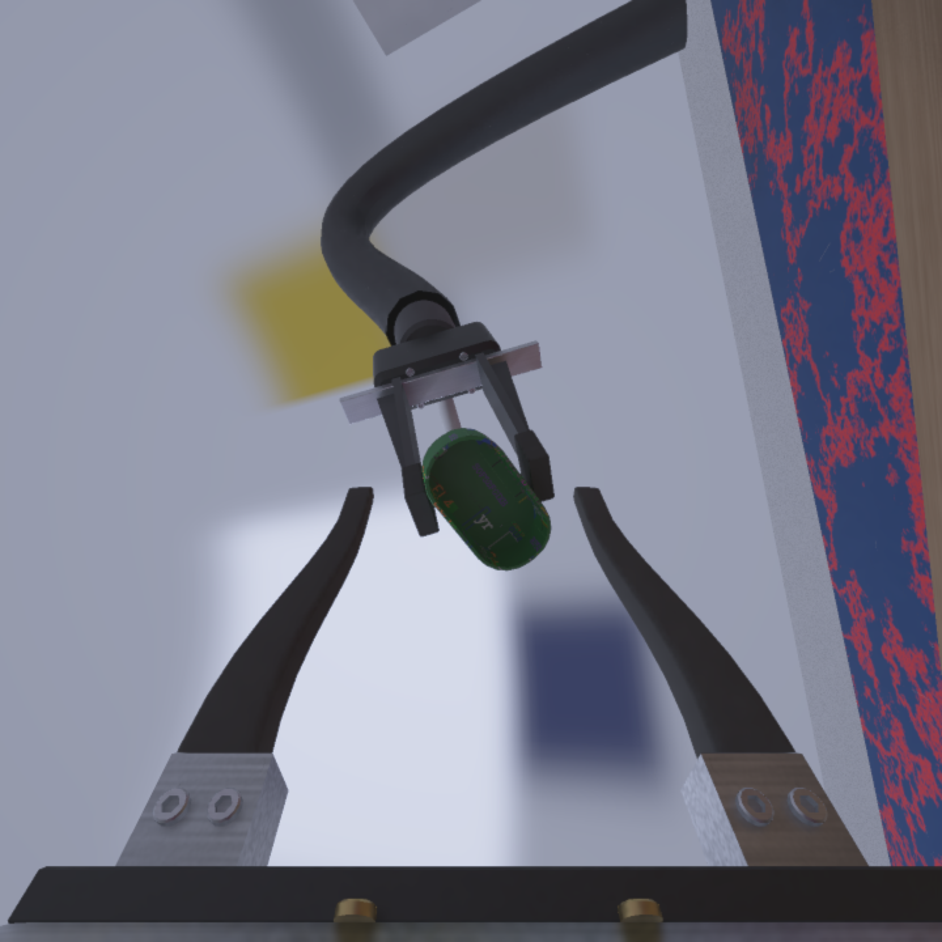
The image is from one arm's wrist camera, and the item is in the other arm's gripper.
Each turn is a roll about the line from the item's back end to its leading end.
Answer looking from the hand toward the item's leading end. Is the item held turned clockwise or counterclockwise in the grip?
Clockwise
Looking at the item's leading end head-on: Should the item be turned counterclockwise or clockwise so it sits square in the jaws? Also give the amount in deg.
Clockwise, 21.1 degrees
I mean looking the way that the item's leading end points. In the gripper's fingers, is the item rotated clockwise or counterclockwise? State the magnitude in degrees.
Clockwise, 21.1 degrees
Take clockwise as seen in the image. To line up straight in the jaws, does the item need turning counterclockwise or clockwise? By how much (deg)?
Clockwise, 21.1 degrees
